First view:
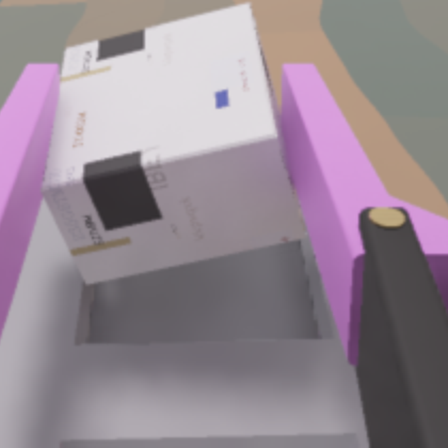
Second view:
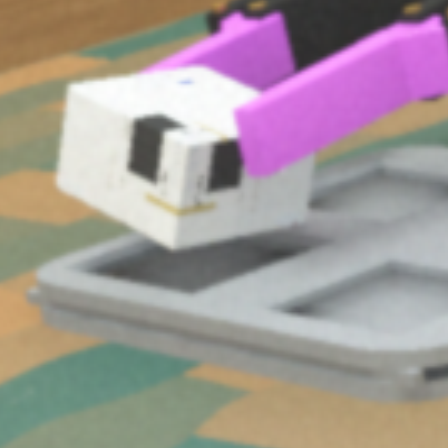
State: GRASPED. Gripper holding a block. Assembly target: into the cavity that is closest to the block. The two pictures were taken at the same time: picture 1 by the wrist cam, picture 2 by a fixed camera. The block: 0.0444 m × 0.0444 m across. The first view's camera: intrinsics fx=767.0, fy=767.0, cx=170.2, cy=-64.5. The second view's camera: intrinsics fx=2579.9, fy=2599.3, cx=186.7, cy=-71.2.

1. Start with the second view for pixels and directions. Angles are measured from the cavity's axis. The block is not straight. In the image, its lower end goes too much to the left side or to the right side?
left

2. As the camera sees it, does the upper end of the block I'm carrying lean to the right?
Yes

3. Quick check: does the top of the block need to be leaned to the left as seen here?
Yes.

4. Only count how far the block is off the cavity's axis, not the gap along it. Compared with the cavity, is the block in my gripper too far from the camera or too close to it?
It's too close to the camera.

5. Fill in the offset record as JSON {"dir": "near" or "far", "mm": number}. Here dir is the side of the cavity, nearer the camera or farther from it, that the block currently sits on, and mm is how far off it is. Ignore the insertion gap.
{"dir": "near", "mm": 4.5}

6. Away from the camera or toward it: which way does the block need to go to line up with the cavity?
away

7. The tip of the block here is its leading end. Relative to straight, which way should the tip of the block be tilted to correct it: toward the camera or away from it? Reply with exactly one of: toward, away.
toward

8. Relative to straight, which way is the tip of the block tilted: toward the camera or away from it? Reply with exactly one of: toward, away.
away

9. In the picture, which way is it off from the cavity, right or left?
left
